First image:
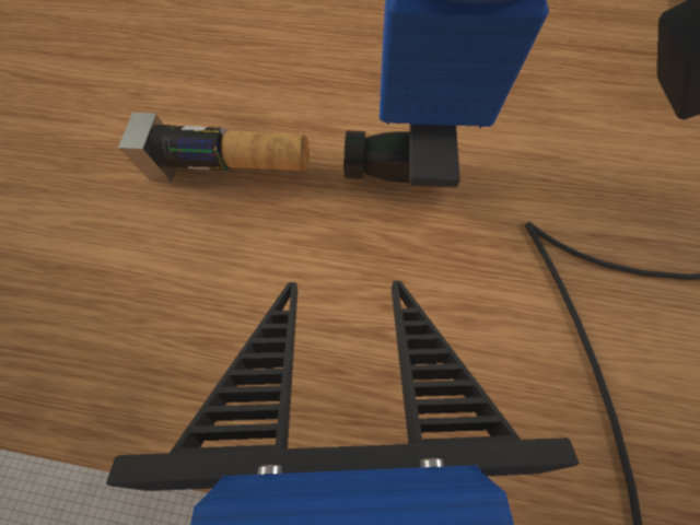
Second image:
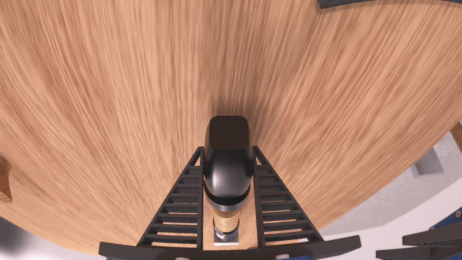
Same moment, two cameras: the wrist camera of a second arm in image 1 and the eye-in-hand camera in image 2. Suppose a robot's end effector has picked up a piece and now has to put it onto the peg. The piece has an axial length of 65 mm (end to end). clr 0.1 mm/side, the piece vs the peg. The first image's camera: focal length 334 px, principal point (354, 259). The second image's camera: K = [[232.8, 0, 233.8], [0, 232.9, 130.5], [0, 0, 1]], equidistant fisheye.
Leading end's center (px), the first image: (345, 154)
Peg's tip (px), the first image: (306, 153)
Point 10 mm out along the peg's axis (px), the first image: (322, 153)
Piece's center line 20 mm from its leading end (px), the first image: (377, 156)
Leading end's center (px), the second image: (226, 191)
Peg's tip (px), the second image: (226, 203)
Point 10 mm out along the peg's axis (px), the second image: (226, 199)
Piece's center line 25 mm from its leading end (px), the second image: (227, 174)
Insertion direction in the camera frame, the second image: [-0.04, 0.61, 0.79]
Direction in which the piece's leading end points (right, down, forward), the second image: [-0.04, 0.61, 0.79]
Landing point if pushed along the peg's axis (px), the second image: (226, 203)
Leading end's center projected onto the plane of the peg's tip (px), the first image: (306, 153)
